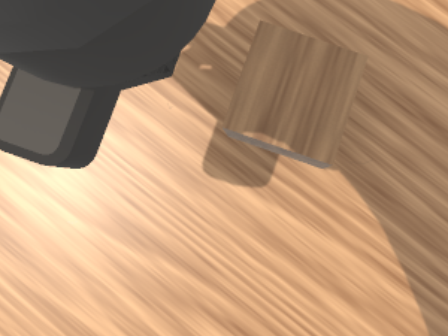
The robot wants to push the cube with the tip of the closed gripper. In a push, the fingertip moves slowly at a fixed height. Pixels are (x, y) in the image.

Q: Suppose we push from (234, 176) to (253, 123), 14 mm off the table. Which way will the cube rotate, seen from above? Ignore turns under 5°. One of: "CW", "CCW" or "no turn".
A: CW
